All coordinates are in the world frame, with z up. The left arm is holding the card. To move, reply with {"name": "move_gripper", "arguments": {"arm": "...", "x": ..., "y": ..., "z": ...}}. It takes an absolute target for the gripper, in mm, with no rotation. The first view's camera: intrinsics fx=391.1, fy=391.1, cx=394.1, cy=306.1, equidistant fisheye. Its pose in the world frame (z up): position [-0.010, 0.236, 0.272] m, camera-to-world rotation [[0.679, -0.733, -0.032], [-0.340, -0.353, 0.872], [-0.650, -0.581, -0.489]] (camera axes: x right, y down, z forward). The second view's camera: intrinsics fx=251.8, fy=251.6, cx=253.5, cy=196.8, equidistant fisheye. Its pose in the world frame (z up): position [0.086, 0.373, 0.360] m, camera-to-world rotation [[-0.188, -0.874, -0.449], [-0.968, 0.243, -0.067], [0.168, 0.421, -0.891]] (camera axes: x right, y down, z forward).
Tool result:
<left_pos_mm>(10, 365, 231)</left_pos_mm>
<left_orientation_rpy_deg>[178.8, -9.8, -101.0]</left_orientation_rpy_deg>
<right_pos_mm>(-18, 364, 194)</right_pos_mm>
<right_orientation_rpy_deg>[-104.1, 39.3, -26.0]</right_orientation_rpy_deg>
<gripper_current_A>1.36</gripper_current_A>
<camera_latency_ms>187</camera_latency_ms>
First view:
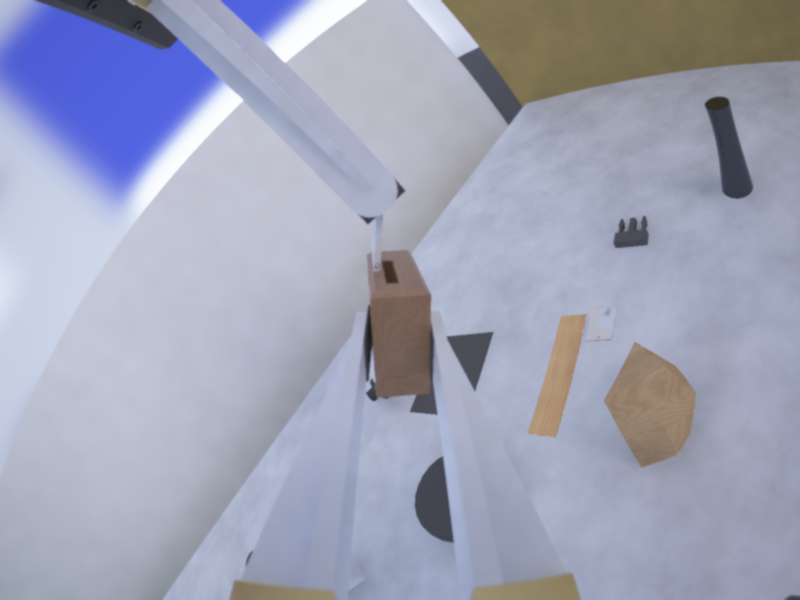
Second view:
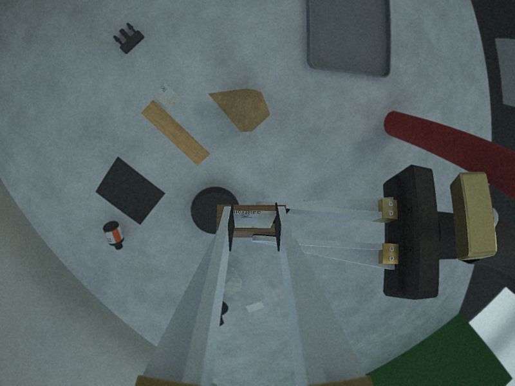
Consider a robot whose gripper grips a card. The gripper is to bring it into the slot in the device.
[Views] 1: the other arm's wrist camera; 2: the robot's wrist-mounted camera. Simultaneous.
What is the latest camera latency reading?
187 ms
